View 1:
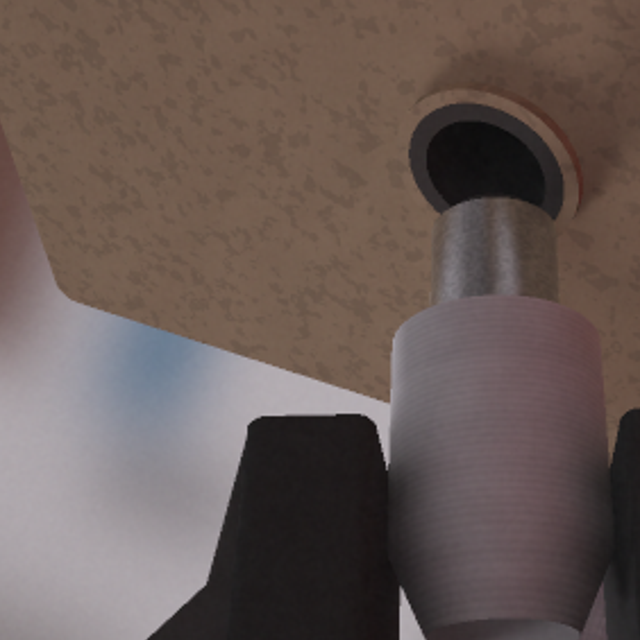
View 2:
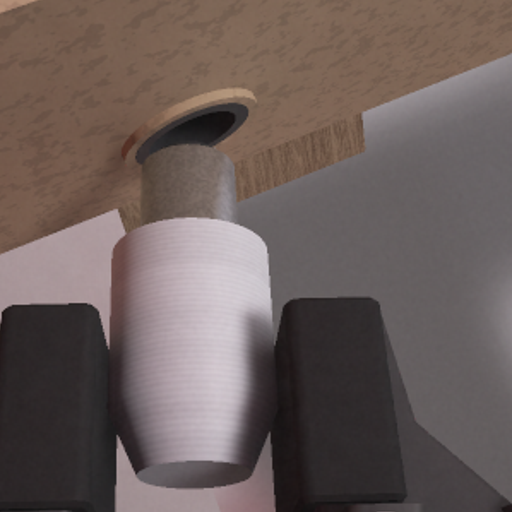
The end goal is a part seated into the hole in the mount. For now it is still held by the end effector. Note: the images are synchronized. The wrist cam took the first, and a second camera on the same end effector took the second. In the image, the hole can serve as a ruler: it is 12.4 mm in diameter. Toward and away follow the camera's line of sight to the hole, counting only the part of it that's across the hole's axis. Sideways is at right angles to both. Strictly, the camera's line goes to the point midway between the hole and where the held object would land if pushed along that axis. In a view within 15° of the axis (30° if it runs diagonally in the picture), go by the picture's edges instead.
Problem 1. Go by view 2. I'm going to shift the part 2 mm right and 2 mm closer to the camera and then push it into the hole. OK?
Not yet. That move goes the wrong way. Tilt the part's tail end 19° right and 20° farther from the camera, pivoting on its leading end. Shift the part 2 mm right and 2 mm farther from the camera. Then slide it straight in.
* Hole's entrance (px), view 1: (485, 175)
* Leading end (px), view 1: (493, 218)
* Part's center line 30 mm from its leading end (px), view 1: (500, 519)
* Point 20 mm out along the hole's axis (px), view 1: (398, 310)
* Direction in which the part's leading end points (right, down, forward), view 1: [-0.02, -0.87, 0.49]
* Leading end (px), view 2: (187, 160)
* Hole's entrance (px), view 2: (192, 135)
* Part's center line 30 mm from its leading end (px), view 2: (192, 386)
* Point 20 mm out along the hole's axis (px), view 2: (255, 273)
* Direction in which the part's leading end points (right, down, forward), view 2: [-0.02, -0.87, 0.49]
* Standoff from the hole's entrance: 3 mm
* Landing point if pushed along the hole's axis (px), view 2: (176, 136)
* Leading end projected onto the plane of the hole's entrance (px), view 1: (506, 197)
